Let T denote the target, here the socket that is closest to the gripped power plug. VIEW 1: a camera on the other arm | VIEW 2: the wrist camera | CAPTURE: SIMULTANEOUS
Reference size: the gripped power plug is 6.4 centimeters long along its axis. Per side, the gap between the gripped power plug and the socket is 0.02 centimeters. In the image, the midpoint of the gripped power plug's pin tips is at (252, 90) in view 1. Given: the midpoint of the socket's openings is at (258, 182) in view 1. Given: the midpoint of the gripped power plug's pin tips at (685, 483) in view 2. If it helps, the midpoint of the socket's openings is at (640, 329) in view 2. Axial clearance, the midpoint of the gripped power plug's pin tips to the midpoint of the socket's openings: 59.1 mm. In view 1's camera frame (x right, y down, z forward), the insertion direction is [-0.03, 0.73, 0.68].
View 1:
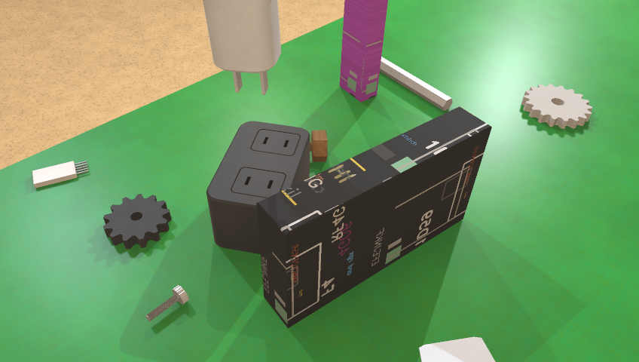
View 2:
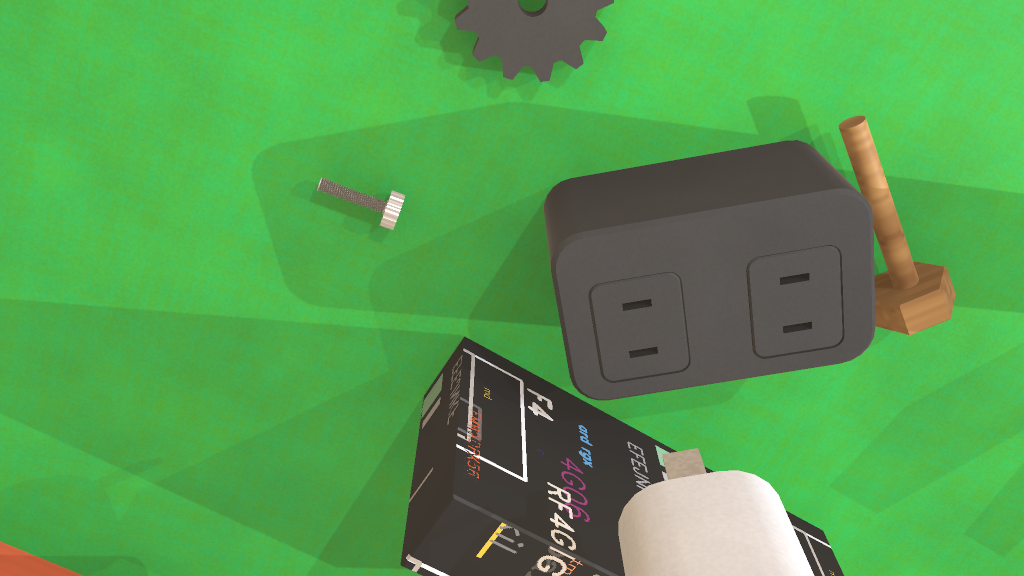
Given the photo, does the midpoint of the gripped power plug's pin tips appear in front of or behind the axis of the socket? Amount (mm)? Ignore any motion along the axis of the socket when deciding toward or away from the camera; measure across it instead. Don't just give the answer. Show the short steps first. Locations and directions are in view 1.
View 1: tip at (252, 90), socket at (258, 182)
View 2: tip at (685, 483), socket at (640, 329)
Let g be the gap along the axis, d the offset away from view 1's camera, and s the offset to the right in view 1
s ≈ 0.0 mm
In view 1 it looks 43.3 mm out along the axis: 0.73 g + 0.68 d = 43.3
In view 2 it looks 0.0 mm across the axis (right is positive): 0.98 d + 0.2 s = 0.0
Solving: g = 59.3 mm, d = 0.0 mm
So: 0.0 mm
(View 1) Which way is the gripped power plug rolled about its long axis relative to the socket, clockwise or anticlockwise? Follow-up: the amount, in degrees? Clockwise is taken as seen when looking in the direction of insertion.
anticlockwise, 1°
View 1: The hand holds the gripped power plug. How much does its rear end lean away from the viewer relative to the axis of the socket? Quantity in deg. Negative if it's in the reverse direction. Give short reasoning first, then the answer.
If it were straight, the gripped power plug would be seen about 57° from end-on
It's seen about 58° from end-on
Its rear end leans 58 - 57 = 1° away from the viewer, so its tip points toward the viewer
So: +1
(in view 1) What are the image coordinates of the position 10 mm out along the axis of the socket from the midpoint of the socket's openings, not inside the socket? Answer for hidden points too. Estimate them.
(257, 168)
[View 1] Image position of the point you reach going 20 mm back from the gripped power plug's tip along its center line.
(247, 51)
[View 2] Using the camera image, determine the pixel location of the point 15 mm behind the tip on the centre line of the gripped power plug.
(700, 536)
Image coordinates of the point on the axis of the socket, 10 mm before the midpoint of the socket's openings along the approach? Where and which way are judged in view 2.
(646, 349)
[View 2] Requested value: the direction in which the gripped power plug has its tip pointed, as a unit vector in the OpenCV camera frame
[0.00, -0.38, 0.92]
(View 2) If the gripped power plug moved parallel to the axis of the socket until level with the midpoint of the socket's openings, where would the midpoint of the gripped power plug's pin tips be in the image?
(640, 328)
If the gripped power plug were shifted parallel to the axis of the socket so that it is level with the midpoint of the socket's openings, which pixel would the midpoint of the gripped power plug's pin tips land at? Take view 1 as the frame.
(258, 182)
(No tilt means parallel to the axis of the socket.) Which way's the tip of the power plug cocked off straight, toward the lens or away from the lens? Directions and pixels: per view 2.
Away
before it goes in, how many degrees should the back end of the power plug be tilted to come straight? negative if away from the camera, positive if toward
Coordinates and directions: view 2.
-3°
